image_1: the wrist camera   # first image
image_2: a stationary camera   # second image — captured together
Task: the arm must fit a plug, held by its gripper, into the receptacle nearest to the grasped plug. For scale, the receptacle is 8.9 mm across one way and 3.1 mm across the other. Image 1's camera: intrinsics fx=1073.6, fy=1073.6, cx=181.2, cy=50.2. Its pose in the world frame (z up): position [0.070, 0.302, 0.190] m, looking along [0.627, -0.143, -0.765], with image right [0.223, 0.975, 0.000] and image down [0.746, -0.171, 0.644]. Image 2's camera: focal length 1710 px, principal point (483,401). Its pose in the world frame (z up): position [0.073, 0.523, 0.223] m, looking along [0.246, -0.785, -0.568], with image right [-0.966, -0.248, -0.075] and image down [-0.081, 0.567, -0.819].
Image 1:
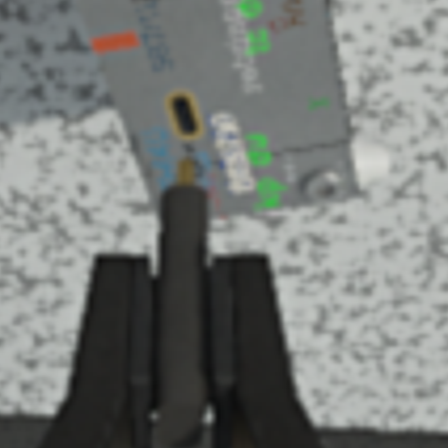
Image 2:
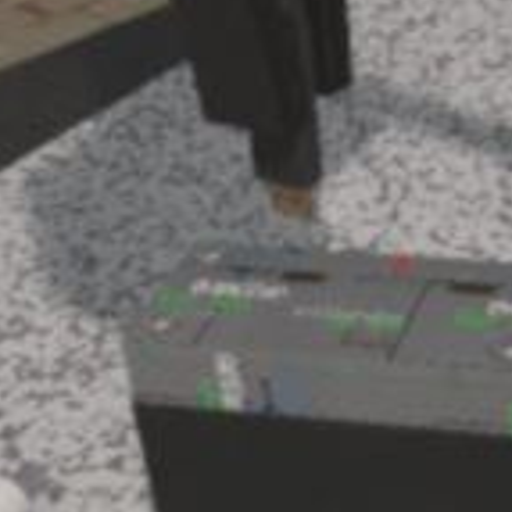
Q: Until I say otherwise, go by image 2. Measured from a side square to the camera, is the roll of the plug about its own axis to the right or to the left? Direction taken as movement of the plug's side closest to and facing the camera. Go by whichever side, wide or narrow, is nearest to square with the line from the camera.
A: Left
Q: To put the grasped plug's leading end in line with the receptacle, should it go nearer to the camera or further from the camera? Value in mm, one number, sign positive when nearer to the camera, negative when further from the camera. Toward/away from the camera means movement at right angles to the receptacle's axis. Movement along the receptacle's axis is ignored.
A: -0.1
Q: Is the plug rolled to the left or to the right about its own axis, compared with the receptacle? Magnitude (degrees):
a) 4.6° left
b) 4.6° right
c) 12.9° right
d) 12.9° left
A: d
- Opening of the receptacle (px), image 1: (184,115)
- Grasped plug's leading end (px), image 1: (185,178)
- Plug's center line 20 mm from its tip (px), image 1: (182,285)
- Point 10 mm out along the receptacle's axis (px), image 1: (184,162)
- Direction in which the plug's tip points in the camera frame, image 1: [0.02, -0.61, 0.79]
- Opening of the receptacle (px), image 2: (302,276)
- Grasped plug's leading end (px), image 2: (292,212)
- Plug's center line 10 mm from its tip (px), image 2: (286,161)
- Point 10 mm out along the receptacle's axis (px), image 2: (295,228)
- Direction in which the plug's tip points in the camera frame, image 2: [0.03, 0.82, 0.57]
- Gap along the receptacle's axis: 13.2 mm
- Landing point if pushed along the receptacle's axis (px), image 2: (302,277)
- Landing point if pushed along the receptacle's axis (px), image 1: (185,115)
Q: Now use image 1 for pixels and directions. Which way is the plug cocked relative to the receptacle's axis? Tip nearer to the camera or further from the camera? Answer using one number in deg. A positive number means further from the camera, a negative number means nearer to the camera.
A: 2.7
